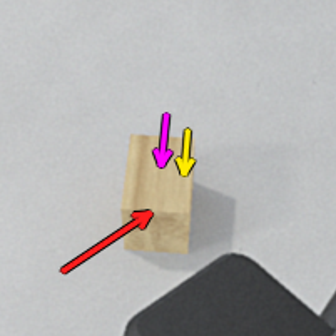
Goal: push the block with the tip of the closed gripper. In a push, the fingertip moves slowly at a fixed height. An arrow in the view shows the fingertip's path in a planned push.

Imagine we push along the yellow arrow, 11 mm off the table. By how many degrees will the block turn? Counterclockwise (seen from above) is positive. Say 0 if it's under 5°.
-20

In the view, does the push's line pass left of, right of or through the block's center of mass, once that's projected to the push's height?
Right of it

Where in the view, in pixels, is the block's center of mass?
(159, 194)

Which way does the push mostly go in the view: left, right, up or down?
down

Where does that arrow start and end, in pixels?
From (187, 130) to (184, 173)
